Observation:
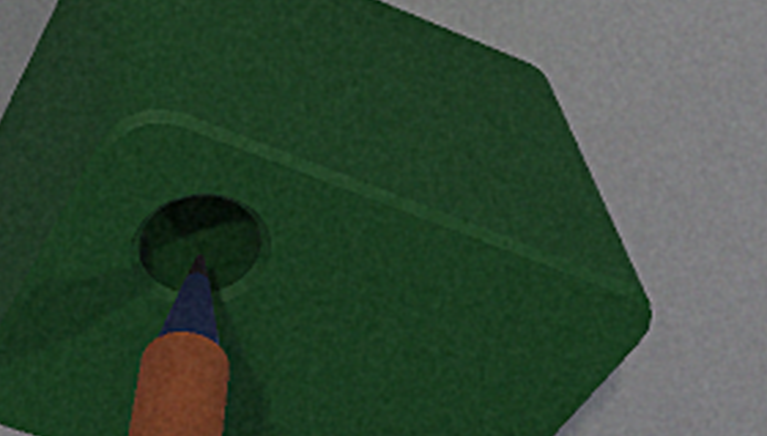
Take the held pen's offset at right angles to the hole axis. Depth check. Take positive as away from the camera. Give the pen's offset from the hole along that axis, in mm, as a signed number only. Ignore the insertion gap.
+0.7
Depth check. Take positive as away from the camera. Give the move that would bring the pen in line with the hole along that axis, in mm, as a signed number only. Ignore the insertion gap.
-0.7
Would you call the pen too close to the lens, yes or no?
No
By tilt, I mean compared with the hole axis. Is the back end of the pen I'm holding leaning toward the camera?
Yes.
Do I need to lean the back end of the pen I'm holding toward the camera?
No.
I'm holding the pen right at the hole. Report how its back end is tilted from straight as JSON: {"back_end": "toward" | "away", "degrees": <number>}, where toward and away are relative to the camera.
{"back_end": "toward", "degrees": 1.6}
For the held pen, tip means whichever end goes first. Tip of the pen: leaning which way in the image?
Right
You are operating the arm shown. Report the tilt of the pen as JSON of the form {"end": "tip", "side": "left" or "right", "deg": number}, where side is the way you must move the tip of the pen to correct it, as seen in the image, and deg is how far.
{"end": "tip", "side": "left", "deg": 8.9}
